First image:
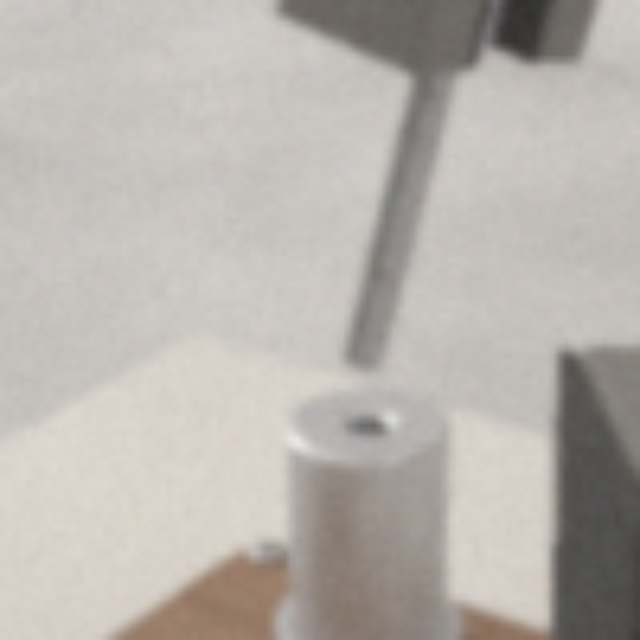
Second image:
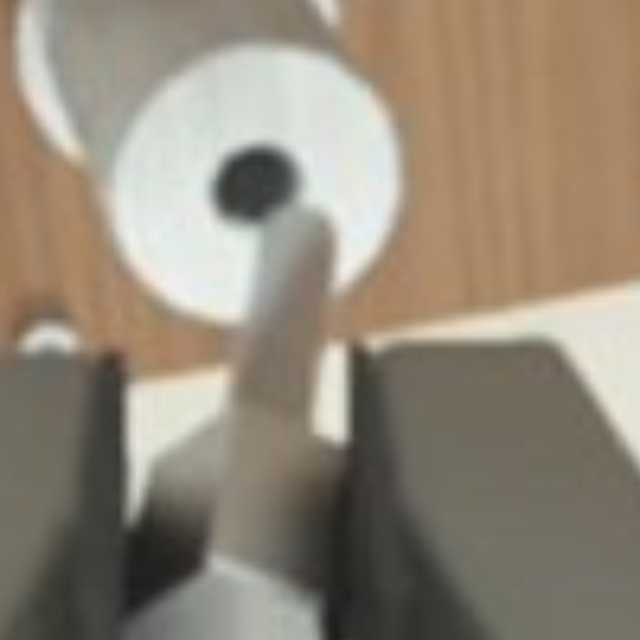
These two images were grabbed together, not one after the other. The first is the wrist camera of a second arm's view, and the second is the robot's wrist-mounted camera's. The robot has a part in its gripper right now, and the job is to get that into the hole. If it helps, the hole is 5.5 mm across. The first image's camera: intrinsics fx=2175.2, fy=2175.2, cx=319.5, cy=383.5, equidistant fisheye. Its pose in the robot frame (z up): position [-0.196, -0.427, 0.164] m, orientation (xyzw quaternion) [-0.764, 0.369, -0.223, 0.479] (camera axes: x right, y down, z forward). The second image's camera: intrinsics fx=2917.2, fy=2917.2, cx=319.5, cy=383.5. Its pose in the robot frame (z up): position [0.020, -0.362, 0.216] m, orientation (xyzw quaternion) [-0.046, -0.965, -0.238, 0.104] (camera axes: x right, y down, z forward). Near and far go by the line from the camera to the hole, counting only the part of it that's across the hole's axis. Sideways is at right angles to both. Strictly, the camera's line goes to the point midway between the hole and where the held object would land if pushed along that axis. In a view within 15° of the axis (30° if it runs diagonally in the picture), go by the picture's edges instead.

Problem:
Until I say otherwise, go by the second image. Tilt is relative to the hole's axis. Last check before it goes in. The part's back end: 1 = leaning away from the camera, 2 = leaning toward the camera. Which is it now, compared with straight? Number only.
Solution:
2
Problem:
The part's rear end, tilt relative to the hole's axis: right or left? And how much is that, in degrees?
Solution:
left, 12.2°
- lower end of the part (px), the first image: (361, 364)
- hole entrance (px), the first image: (368, 422)
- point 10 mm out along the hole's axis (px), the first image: (368, 347)
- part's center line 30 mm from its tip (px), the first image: (423, 122)
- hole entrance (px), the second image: (257, 188)
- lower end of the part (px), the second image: (299, 240)
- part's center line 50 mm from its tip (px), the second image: (237, 597)
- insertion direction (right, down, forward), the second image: [-0.22, -0.45, 0.86]
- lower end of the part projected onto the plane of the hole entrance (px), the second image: (272, 190)
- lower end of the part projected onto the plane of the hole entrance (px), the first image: (361, 425)
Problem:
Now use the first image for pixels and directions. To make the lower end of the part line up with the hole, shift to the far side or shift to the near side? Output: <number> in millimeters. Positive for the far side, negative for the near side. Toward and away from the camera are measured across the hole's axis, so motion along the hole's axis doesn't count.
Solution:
1
